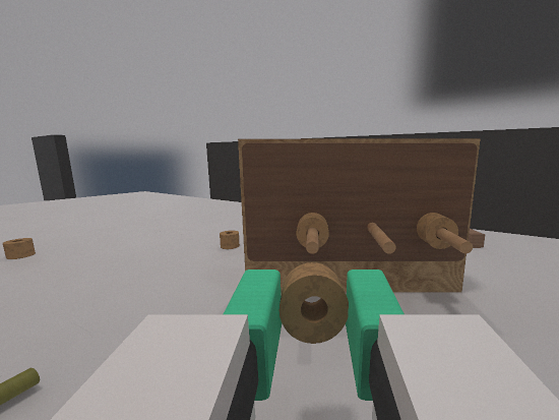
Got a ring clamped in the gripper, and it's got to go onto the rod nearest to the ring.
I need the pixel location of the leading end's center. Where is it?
(311, 291)

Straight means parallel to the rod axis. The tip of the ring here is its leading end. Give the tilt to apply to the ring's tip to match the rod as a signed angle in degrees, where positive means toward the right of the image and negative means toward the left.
+3°

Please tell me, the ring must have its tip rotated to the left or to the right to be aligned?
To the right.

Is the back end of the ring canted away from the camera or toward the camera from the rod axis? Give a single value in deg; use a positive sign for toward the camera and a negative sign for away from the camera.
8

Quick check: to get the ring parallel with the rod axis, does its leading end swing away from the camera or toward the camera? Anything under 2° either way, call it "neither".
toward

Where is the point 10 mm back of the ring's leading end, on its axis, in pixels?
(313, 303)

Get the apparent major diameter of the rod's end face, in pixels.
13 px

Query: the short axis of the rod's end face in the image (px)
12 px

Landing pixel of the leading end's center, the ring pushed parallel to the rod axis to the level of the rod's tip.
(312, 246)

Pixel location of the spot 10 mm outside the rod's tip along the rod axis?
(312, 254)

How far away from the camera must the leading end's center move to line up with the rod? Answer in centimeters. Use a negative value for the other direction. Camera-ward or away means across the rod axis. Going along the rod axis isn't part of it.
0.05

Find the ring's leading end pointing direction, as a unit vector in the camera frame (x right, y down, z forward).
[-0.05, -0.06, 1.00]

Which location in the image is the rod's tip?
(312, 247)
